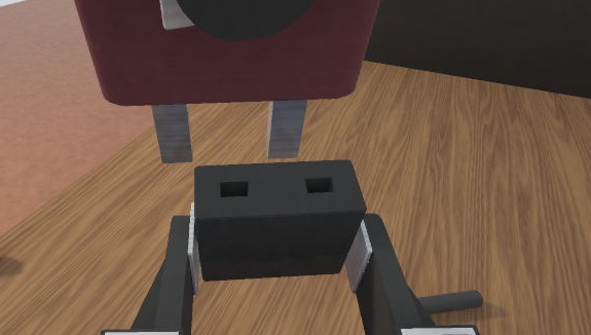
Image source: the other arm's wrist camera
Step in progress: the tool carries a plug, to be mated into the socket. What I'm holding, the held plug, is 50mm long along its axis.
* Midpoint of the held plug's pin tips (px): (229, 155)
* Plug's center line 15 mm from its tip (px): (229, 96)
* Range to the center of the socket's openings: 10.5 cm
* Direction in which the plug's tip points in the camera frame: [-0.01, 0.60, 0.80]
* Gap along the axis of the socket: 17.0 mm
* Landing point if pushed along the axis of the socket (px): (230, 205)
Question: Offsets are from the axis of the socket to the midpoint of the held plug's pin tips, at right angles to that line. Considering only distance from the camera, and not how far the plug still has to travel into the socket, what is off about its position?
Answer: It is too close to the camera
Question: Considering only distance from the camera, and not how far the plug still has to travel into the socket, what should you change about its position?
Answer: Move it farther from the camera
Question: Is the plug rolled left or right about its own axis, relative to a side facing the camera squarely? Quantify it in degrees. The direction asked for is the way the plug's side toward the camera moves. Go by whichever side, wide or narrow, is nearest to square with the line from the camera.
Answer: 3° right
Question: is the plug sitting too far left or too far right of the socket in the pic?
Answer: too far left
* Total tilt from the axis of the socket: 0°
